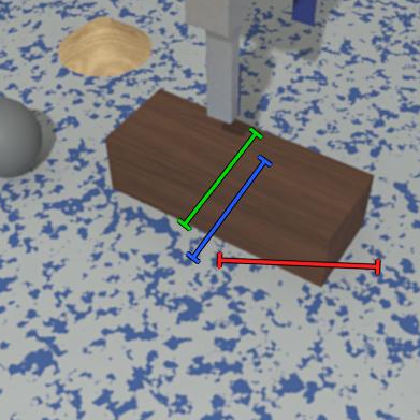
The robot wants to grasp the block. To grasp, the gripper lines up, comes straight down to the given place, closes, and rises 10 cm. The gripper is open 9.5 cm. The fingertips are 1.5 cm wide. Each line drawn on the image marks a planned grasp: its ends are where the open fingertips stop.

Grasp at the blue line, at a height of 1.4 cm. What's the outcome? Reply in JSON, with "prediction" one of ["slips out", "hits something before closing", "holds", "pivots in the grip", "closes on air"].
{"prediction": "holds"}
